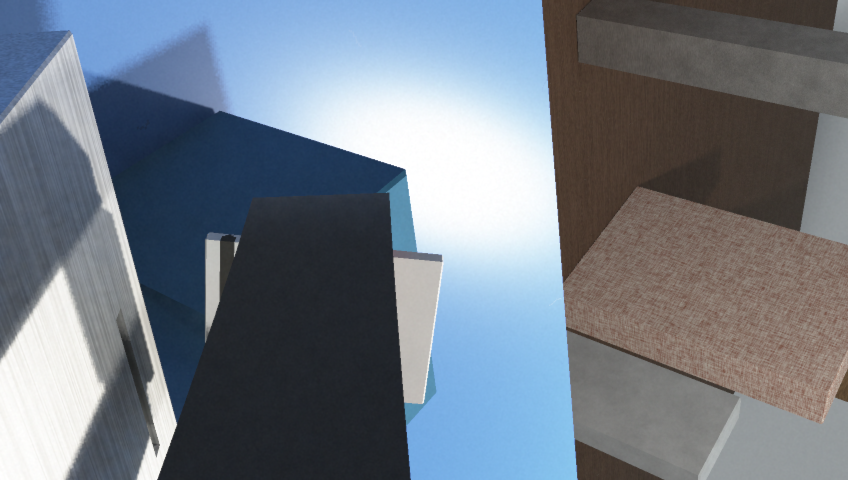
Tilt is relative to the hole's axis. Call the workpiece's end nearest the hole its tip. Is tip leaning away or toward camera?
toward
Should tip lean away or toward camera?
away
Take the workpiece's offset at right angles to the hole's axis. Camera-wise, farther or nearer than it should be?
Farther
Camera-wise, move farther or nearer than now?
Nearer
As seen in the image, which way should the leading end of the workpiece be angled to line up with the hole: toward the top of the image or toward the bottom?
bottom
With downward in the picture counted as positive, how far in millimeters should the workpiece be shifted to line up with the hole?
+9.5 mm
